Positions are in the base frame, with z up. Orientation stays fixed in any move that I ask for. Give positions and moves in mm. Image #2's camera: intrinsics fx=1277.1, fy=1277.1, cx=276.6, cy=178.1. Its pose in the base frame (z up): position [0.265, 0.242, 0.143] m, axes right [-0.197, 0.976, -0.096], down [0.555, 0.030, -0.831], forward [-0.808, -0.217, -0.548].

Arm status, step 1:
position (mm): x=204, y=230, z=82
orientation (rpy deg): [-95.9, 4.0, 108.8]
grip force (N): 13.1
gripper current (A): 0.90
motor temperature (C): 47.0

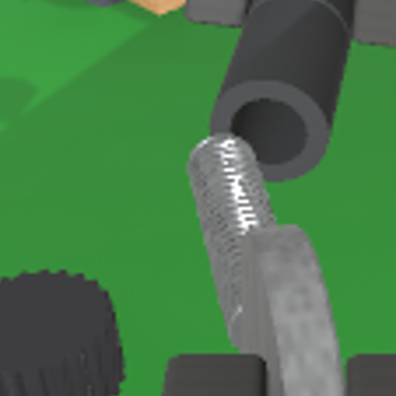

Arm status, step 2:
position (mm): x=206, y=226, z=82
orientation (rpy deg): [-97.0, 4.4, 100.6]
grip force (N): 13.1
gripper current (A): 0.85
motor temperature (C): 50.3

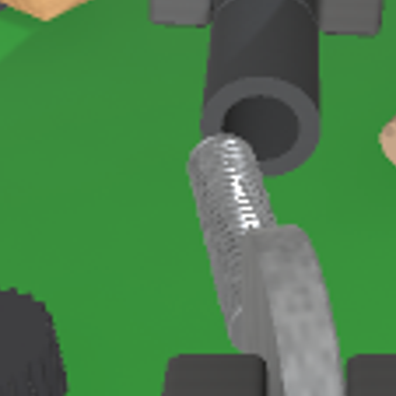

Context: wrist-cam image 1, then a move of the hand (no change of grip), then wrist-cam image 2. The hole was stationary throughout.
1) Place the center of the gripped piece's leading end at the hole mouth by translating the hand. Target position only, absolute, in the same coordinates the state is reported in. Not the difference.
x=200, y=228, z=82
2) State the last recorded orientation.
[-97.0, 4.4, 100.6]
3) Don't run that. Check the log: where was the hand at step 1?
x=204, y=230, z=82
